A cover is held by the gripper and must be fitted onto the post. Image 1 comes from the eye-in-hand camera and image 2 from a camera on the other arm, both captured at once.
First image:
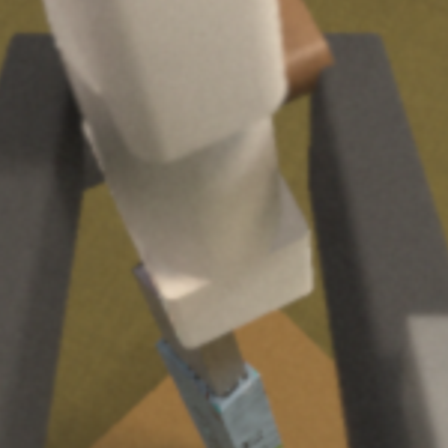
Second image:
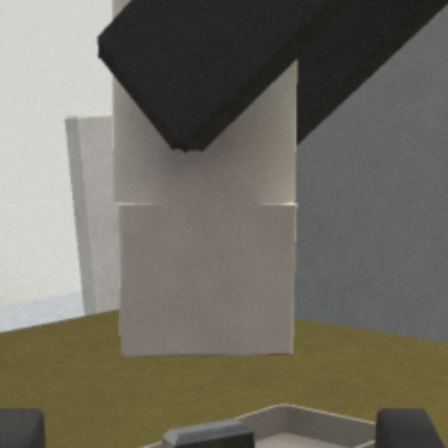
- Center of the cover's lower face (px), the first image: [209, 236]
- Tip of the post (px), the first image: [176, 283]
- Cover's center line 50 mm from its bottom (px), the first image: [161, 50]
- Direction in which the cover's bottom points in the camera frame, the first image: [0.09, 0.42, 0.90]
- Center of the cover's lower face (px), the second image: [203, 344]
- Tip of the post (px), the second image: [207, 426]
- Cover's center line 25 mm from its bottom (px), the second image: [204, 159]
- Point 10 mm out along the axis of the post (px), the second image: [202, 355]
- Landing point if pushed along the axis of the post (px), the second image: [208, 414]
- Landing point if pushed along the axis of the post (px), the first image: [219, 268]
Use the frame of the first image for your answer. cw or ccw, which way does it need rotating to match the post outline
ccw
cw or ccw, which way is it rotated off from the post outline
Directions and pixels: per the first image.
cw
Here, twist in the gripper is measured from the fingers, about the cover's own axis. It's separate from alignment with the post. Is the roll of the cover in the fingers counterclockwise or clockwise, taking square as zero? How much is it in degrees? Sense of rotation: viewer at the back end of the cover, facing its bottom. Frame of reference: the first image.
Counterclockwise, 25 degrees
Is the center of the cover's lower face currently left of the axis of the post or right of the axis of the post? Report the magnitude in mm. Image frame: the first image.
Right, 6 mm
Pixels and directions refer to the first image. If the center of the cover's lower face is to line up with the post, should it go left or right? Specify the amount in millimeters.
Left, 6 mm
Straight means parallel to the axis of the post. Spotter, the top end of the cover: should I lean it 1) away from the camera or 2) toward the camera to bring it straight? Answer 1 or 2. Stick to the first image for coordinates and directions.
1
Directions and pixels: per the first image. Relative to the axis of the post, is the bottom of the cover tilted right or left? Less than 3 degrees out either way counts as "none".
none
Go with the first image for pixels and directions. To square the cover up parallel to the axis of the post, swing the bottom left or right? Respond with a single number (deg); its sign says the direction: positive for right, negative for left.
1
